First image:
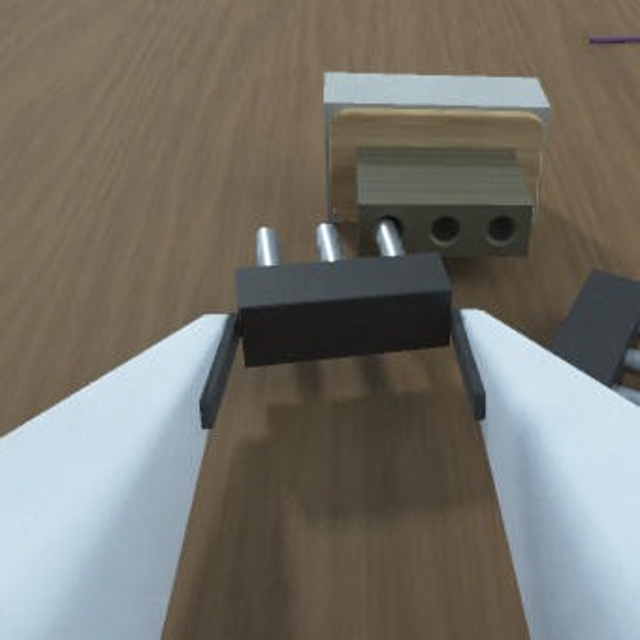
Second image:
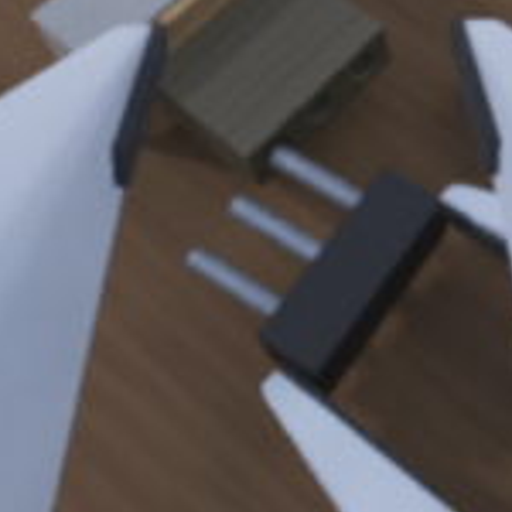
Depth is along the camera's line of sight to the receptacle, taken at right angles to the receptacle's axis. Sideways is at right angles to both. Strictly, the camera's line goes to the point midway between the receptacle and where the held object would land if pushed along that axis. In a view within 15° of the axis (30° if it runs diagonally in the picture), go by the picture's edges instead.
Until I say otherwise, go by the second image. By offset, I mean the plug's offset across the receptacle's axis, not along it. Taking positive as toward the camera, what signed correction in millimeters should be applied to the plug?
-7 mm
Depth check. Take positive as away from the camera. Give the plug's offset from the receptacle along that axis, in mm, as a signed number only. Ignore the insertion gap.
-7
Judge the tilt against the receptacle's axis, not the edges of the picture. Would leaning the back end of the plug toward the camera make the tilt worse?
No
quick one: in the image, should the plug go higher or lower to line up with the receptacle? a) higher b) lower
a
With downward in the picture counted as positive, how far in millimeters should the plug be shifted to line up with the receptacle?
-24 mm
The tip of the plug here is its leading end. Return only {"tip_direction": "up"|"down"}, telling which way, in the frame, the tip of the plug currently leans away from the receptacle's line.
{"tip_direction": "down"}
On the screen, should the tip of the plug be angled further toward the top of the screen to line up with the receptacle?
Yes
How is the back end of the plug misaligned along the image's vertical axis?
Tilted up
